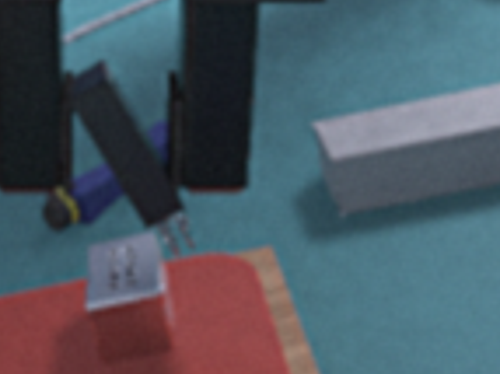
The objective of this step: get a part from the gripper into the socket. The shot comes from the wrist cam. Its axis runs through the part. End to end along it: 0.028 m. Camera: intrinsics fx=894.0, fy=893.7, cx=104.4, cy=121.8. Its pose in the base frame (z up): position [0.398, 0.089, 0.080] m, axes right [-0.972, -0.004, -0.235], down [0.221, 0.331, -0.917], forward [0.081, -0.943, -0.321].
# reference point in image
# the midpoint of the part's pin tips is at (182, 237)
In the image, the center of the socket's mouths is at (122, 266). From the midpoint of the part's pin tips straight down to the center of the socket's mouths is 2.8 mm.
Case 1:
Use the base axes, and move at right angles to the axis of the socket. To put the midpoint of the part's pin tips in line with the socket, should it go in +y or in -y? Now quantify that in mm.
0.5 mm -y

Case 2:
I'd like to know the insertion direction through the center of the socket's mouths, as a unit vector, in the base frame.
[0.00, 0.00, -1.00]

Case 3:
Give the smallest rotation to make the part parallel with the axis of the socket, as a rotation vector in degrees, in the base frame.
[-2, -16, 0]

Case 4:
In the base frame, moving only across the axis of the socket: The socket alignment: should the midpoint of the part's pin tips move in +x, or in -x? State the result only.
+x

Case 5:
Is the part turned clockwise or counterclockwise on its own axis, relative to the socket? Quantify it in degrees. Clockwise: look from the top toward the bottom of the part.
4° counterclockwise

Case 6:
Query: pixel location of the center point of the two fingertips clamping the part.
(120, 177)

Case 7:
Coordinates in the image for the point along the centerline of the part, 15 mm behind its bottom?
(131, 153)

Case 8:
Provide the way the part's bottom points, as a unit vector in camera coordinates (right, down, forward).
[0.50, 0.83, 0.25]

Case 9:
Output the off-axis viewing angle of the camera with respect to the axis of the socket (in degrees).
62

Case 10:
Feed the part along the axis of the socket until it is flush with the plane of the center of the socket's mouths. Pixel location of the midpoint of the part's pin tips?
(186, 254)

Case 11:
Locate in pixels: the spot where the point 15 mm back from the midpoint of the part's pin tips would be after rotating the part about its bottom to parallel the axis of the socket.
(160, 144)

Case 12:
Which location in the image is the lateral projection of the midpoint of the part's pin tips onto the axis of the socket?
(117, 250)
